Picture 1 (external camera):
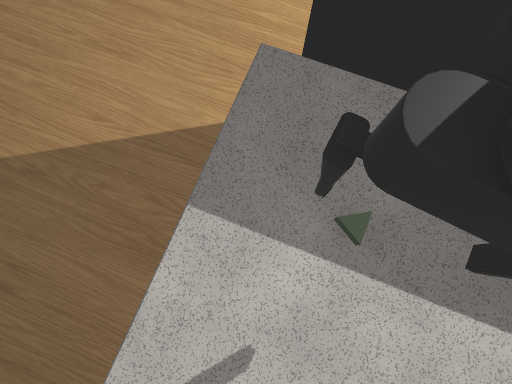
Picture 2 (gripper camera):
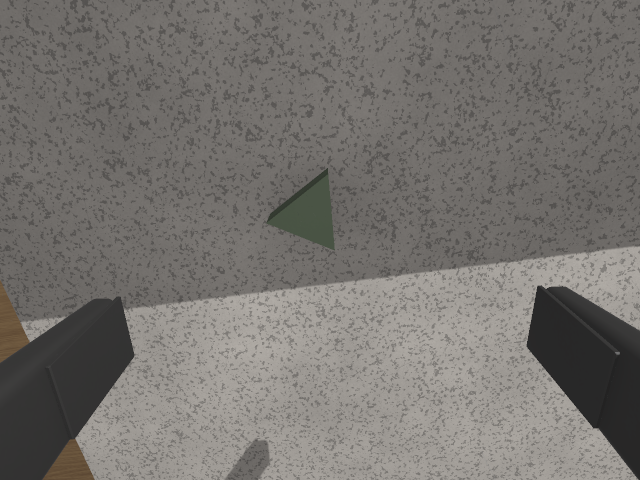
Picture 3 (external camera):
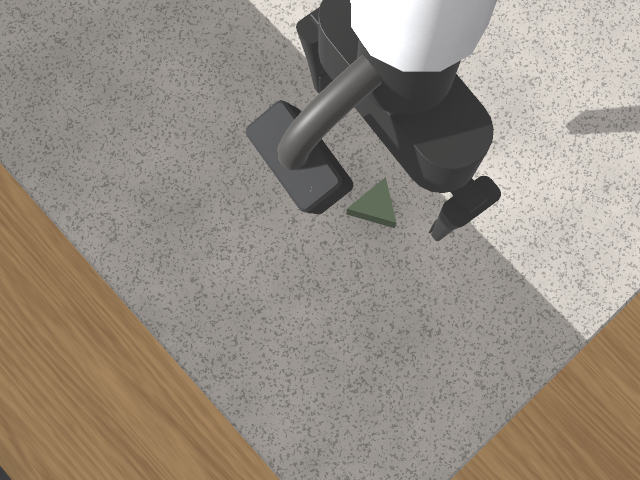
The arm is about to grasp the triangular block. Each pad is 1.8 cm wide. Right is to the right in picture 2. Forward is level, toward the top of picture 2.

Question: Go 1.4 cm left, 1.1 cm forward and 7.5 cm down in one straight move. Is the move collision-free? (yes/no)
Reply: yes
